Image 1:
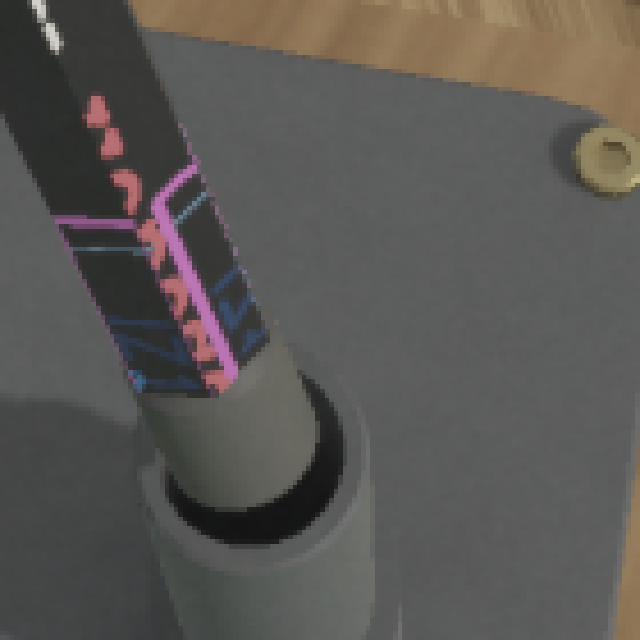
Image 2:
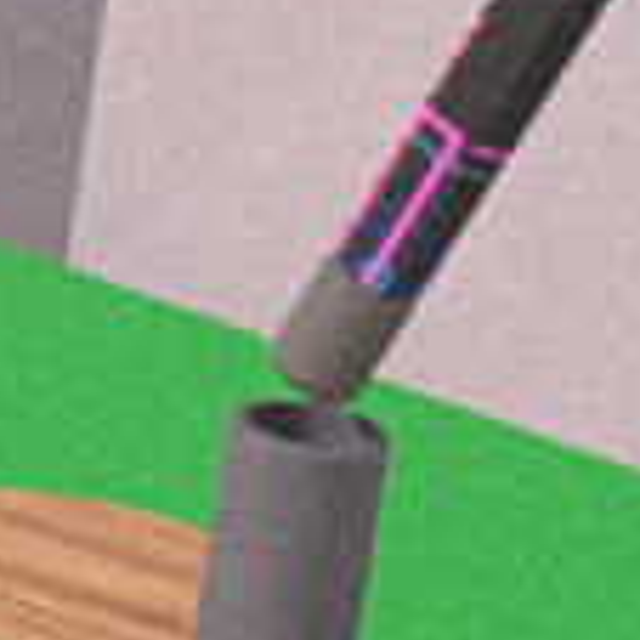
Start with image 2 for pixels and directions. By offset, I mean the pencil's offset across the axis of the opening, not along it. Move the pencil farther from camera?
No

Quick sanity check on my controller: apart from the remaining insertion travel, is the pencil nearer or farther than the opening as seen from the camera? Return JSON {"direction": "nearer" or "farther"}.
{"direction": "farther"}

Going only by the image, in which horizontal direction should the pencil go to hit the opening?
Rightward

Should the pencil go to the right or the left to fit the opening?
It should go to the right.

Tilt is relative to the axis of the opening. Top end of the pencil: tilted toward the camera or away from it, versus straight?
Toward

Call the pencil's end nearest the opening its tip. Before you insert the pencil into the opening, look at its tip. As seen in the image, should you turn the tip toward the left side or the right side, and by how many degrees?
The right side, 22 degrees

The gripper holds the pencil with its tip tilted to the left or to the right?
The tip is tilted to the left.

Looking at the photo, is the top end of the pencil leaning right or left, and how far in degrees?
Right, 22°
